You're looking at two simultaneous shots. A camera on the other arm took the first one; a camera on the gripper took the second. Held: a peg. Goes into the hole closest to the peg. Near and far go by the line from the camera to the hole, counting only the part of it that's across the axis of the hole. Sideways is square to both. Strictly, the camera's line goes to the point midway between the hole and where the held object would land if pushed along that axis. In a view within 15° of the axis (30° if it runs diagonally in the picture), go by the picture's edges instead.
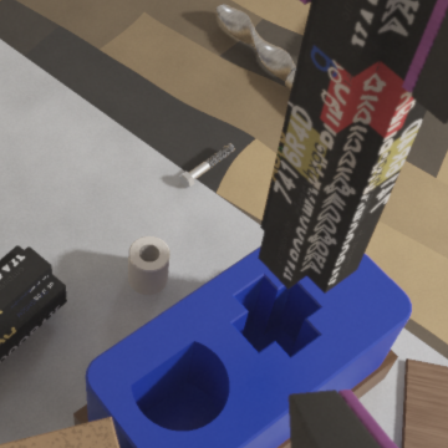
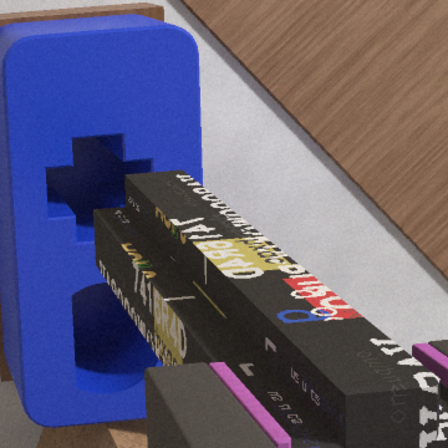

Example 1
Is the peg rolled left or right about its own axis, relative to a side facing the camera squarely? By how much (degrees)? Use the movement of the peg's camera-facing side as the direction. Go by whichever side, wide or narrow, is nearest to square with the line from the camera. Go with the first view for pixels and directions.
32° left

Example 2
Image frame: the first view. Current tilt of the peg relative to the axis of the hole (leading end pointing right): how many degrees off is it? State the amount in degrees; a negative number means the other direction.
1

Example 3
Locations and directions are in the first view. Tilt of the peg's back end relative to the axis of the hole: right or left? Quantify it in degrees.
1° left

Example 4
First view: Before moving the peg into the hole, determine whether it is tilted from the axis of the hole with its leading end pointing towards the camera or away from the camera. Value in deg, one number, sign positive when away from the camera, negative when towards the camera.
1

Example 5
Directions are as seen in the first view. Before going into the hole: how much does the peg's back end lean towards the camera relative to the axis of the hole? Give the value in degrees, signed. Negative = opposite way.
1

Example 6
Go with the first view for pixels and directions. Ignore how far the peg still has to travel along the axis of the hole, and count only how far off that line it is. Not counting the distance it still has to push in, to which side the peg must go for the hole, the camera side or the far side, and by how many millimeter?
To the far side, 0.9 mm.

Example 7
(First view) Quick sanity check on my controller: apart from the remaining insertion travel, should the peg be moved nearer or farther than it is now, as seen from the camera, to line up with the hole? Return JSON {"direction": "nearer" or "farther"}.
{"direction": "farther"}
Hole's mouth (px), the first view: [276, 314]
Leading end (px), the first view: [307, 249]
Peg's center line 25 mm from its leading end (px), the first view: [323, 199]
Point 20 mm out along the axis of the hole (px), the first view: [286, 284]
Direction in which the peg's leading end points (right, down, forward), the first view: [0.00, 0.53, 0.85]
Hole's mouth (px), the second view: [99, 189]
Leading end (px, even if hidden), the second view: [154, 231]
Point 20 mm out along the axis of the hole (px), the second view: [118, 208]
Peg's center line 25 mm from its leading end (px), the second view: [189, 268]
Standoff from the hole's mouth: 42.8 mm
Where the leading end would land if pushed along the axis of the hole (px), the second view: [110, 186]
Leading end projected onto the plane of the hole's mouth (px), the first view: [283, 319]

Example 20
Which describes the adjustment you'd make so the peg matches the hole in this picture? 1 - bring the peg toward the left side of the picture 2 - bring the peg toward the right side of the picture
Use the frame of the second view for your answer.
1

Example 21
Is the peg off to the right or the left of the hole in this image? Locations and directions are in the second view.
The right
